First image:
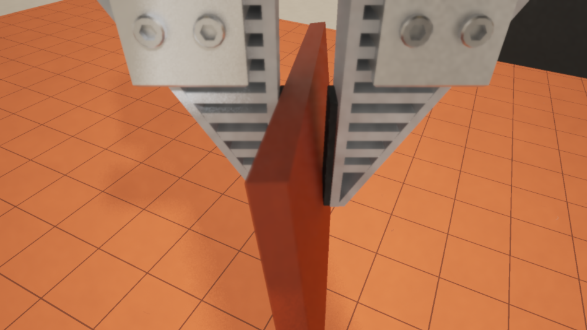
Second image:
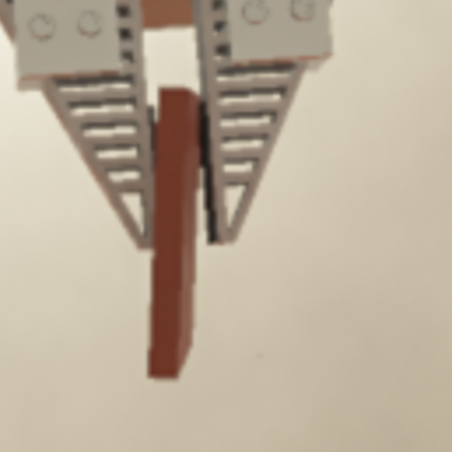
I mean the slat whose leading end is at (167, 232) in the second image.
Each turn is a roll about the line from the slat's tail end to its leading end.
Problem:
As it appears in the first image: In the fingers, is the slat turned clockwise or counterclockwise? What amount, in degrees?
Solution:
7 degrees counterclockwise
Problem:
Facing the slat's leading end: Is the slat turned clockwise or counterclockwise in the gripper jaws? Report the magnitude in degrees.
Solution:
7 degrees clockwise
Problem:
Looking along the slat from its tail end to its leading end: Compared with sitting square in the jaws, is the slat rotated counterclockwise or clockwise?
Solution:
Counterclockwise
